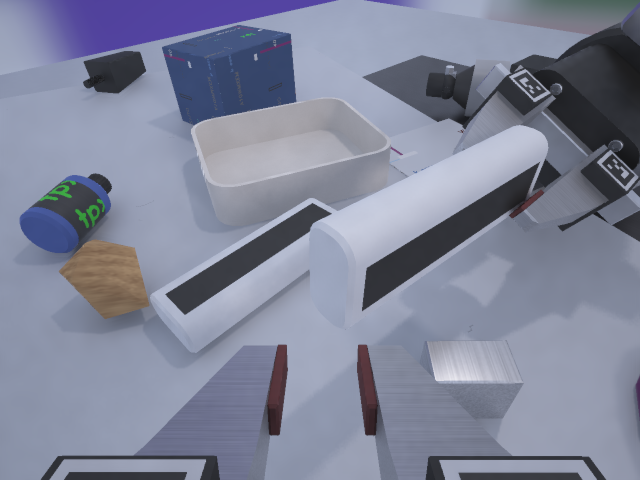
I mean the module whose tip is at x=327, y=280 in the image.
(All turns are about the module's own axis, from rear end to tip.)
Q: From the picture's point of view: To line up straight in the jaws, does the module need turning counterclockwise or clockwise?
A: Clockwise
